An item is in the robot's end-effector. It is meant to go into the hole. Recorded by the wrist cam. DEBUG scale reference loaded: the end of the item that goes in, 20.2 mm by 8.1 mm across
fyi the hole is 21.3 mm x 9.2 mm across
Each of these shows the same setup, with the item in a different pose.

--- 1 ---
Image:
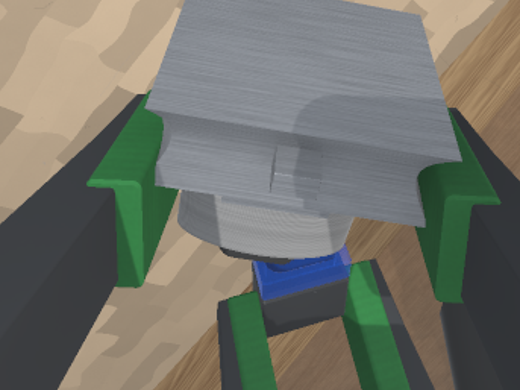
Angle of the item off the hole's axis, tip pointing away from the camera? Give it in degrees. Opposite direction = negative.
0
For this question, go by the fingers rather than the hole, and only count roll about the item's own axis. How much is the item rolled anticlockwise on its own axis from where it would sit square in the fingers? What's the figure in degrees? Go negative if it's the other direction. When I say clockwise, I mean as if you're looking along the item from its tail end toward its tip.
0
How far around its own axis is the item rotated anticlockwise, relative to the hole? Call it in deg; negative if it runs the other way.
-19
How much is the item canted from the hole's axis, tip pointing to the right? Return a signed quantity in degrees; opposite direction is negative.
-9
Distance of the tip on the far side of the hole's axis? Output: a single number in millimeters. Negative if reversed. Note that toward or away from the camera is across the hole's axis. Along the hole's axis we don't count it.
-12.1
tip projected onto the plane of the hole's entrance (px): [257, 291]

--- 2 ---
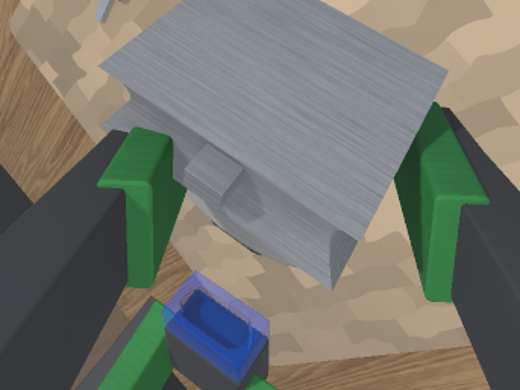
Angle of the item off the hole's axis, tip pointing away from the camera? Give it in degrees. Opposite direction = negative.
11
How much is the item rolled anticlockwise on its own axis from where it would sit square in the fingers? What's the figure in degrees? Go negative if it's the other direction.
-29
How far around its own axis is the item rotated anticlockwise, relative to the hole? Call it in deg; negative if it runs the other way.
3
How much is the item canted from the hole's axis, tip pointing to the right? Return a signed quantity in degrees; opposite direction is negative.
-8
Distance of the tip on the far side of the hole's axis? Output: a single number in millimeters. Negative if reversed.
8.3
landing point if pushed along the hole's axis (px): [243, 281]

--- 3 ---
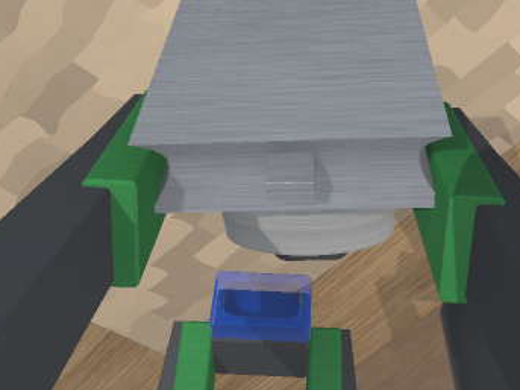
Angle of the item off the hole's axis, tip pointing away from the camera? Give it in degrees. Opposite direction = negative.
0
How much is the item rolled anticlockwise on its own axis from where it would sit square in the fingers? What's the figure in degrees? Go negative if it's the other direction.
0
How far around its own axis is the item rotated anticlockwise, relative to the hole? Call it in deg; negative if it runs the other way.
0
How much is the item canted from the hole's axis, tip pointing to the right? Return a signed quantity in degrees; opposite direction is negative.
6
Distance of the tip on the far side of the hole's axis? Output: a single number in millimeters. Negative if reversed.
2.6
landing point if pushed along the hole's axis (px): [307, 289]

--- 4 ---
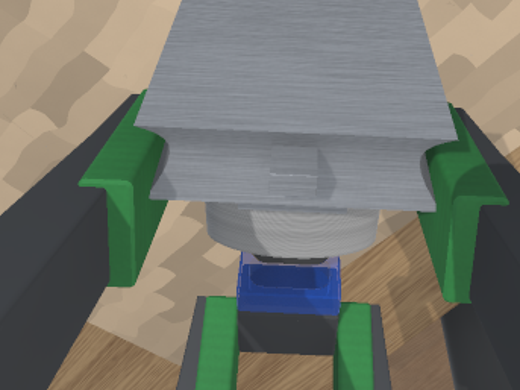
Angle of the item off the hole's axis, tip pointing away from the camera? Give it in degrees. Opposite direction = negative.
0
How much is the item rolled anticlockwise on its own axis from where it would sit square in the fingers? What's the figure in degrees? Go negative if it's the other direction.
0
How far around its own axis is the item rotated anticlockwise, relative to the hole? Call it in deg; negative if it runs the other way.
0
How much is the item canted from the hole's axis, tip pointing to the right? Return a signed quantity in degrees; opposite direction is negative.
0
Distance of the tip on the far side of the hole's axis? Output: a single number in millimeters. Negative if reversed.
0.0
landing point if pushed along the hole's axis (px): [289, 269]

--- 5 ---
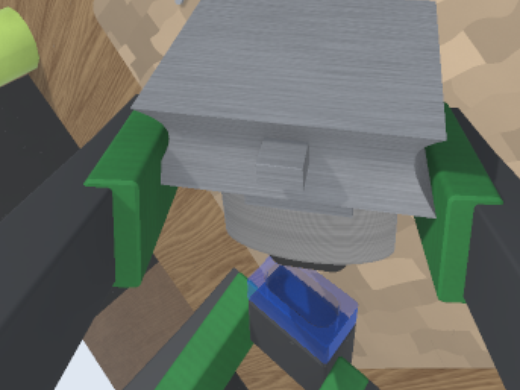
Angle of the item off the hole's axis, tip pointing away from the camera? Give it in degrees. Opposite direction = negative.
-1
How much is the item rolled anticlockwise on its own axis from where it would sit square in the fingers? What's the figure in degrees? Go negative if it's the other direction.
-9
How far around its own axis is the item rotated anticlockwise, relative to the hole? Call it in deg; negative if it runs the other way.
29
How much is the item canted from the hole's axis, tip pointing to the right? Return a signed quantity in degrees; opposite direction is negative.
3
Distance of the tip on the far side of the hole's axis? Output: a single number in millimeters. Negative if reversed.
2.2
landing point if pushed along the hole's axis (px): [307, 283]

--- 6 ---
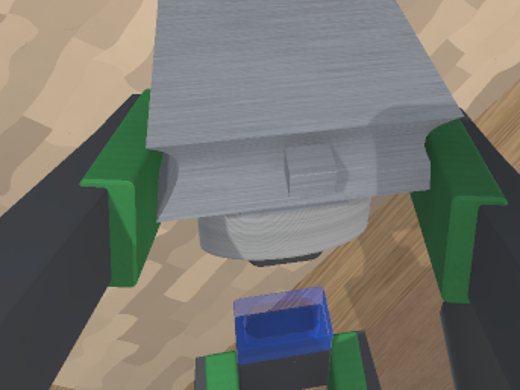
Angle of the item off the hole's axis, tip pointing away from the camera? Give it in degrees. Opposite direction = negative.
0
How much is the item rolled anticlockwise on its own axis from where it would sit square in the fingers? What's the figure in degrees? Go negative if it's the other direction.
11
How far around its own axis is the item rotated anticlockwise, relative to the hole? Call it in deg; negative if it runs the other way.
0
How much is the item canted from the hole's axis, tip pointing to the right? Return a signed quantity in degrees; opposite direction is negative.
-1
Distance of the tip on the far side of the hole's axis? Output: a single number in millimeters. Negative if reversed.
-0.1
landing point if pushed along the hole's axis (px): [283, 316]

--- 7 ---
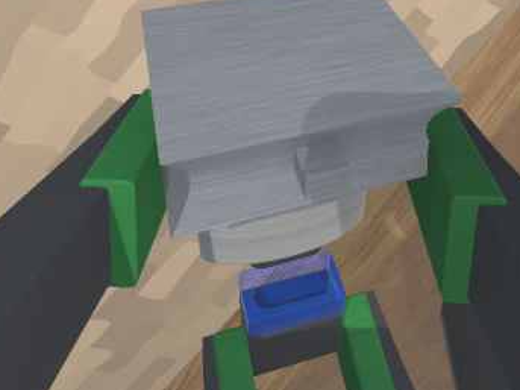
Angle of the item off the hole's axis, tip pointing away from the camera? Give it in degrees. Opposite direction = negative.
0
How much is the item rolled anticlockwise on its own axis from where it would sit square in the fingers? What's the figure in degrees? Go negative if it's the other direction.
19
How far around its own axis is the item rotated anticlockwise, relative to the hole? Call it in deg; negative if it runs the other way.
1
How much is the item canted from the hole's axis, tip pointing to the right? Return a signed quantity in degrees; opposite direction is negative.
0
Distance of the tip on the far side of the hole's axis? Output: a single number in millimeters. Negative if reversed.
-0.5
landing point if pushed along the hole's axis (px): [283, 284]
